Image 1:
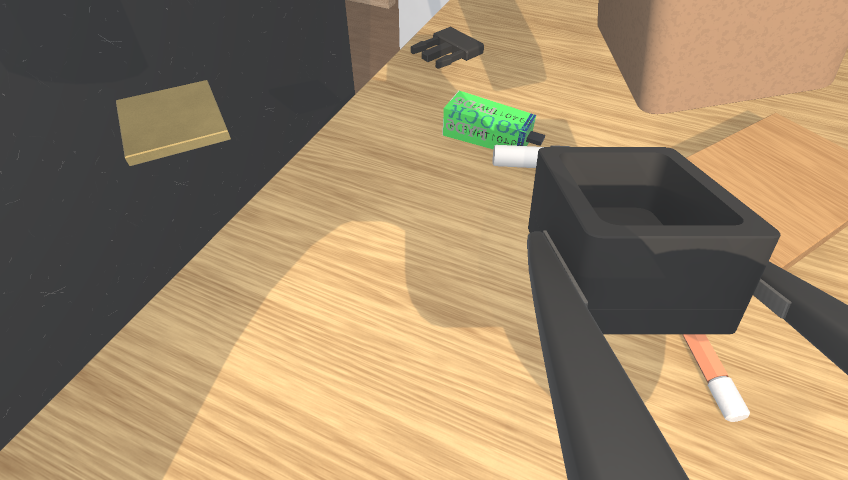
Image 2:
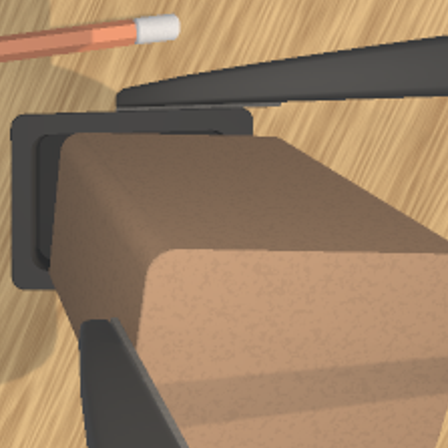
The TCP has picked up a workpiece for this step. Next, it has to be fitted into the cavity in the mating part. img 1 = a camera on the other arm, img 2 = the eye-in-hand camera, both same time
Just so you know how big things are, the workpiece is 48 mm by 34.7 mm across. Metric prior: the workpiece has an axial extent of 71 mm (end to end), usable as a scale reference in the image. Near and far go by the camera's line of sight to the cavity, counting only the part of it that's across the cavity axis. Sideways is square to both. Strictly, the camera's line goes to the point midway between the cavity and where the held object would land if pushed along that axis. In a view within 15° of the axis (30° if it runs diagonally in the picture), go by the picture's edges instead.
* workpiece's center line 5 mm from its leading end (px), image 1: x=699, y=25
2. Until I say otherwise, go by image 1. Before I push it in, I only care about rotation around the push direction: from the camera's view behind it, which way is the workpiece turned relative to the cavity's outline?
Clockwise
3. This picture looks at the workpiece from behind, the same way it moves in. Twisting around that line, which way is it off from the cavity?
Clockwise.
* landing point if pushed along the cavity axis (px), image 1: x=653, y=196
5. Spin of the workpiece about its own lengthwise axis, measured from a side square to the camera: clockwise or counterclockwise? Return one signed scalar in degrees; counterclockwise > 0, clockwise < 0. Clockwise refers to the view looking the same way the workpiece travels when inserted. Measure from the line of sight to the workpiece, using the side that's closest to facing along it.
22.4
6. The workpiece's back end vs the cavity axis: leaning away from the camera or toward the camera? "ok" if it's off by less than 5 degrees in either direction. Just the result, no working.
toward
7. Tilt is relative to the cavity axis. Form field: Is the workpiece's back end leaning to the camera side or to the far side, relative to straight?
The back end leans 18.6° to the camera side.
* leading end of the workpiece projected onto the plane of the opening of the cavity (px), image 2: x=161, y=200
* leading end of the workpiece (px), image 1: x=695, y=47
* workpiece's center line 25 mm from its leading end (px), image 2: x=201, y=254
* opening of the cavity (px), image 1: x=638, y=183
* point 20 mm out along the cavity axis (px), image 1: x=656, y=113
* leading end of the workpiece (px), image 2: x=165, y=214
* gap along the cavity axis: 38 mm
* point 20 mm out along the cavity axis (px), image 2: x=125, y=209
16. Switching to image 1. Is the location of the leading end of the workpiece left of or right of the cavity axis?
right
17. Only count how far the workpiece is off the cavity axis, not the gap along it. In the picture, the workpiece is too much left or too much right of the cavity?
Too much right
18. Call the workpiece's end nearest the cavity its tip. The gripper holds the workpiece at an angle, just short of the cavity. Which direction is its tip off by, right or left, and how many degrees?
Right, 4.8 degrees
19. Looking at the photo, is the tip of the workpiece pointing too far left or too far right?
It's pointing too far right.
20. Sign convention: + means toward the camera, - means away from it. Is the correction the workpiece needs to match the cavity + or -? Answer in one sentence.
The correction is -.
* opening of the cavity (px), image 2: x=126, y=202
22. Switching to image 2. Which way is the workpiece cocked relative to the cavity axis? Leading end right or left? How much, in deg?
left, 14.4 degrees
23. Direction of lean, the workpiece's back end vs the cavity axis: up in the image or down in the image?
down
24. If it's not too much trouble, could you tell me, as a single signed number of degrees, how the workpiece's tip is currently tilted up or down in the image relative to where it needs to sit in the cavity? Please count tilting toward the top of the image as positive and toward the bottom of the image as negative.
+12.4°
